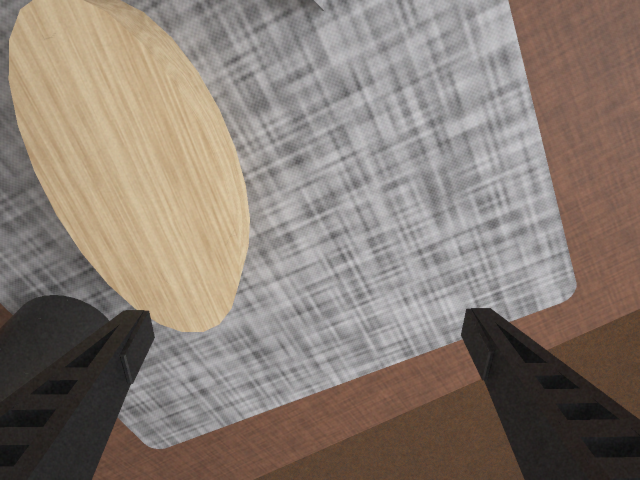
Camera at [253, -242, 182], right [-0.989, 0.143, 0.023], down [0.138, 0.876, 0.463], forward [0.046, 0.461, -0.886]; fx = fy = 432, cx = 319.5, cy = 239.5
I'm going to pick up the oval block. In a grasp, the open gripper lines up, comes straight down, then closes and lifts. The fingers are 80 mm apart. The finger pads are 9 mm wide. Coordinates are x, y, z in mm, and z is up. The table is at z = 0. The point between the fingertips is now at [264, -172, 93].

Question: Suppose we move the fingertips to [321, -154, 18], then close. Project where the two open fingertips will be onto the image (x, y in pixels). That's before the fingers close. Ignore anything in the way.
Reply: [93, 263] and [278, 262]

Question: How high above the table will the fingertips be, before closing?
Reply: 18 mm

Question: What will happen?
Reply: It's held firmly, and lifts cleanly.

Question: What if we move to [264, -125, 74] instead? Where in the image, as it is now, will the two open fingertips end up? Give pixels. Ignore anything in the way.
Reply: [214, 396] and [444, 393]

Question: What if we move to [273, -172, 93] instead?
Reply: [117, 328] and [427, 326]
